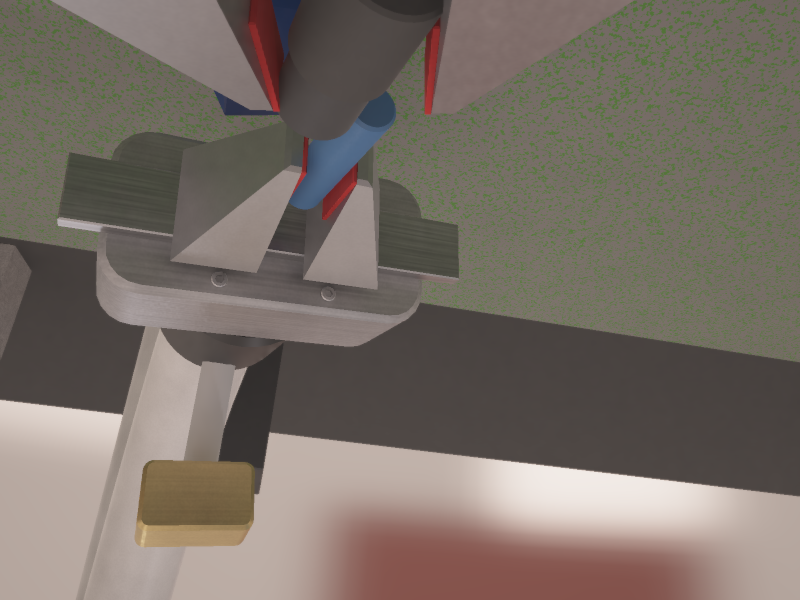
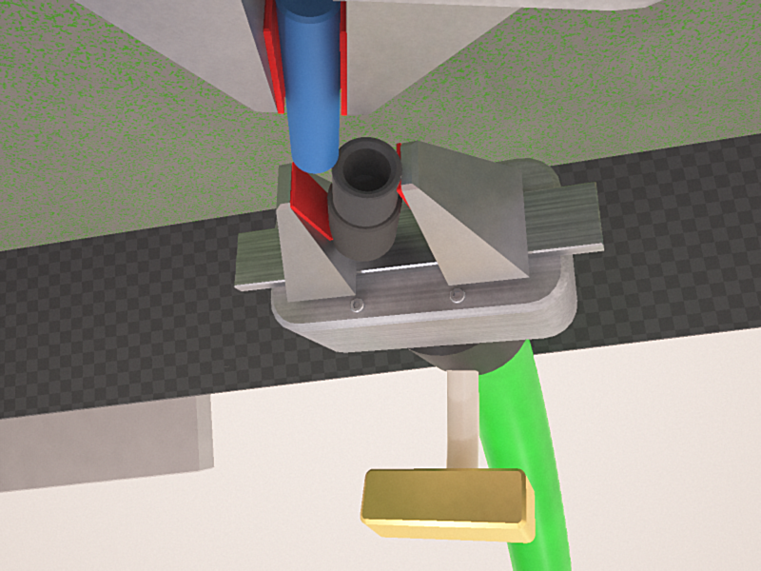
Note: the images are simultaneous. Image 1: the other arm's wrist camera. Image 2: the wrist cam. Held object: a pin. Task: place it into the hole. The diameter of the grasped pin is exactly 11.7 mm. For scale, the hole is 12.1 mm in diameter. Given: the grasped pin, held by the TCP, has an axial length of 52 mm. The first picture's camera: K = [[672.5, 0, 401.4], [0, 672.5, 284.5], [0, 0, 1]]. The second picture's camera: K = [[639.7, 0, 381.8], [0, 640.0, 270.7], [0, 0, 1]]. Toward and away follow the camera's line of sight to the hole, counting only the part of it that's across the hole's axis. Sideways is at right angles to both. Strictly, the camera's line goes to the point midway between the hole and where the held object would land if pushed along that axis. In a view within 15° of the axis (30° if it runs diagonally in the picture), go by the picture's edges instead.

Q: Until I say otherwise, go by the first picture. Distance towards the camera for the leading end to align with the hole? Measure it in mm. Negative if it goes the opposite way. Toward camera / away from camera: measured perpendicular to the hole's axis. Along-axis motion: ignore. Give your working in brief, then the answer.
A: The first picture: leading end at (373, 105), hole at (314, 102)
The second picture: leading end at (315, 154), hole at (367, 167)
Let g be the gap along the axis, d the offset away from the first picture's camera, and s the offset to the right in the first picture
s ≈ 10.4 mm
In the first picture it looks -5.9 mm out along the axis: 0.58 g - 0.81 d + 0.05 s = -5.9
In the second picture it looks 2.2 mm out along the axis: 0.47 g + 0.78 d - 0.42 s = 2.2
Solving: g = 0.4 mm, d = 8.2 mm
Answer: 8.2
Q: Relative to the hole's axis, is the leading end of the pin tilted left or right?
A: right
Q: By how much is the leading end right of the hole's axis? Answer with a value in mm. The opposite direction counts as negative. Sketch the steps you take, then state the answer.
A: Leading end at (373, 105), hole at (314, 102)
Gap along the axis ≈ 0.4 mm
Pushed straight in, it lands at (373, 104)
Its miss has a component of 50.6 px right
Scale that way ≈ 4.88 px/mm
Offset = 50.6 / 4.88 = 10.4 mm
Answer: 10.4
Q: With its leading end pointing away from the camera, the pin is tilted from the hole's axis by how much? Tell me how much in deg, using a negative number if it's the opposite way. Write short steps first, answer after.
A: Leading end at (373, 105)
50 mm back along its center line: (304, 187)
If it were straight, that would be at (307, 196)
The difference has a component of 5.2 px farther from the camera
At about 3.13 px/mm, that's 5.2 / 3.13 = 1.7 mm
Its back end leans asin(1.7 / 50) = 2° that way, so its leading end points closer to the camera
Answer: -2
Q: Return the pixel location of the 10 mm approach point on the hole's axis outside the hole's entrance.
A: (301, 125)
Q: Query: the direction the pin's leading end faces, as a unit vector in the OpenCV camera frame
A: [0.42, -0.23, -0.88]
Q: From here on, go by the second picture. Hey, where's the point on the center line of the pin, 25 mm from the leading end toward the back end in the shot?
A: (312, 92)
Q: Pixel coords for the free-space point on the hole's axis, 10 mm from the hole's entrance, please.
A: (368, 147)
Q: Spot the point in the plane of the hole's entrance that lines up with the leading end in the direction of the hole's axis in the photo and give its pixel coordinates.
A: (315, 155)
